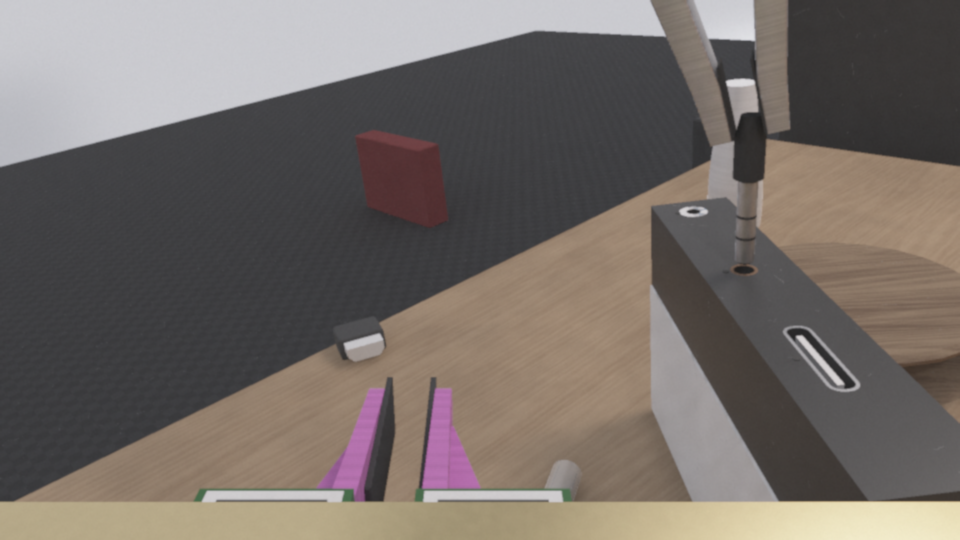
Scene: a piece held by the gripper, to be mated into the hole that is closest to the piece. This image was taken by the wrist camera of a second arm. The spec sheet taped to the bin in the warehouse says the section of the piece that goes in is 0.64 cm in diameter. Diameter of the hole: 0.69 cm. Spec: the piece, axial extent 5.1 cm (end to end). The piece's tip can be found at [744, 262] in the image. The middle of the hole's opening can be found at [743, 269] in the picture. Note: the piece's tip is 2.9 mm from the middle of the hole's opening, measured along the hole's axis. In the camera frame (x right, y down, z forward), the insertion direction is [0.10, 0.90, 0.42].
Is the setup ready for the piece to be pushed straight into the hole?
Yes. It's lined up and straight, so slide it straight in.
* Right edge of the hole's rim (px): [754, 270]
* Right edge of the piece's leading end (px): [751, 262]
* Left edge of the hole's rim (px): [733, 269]
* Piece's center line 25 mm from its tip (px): [747, 192]
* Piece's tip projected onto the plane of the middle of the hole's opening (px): [743, 269]
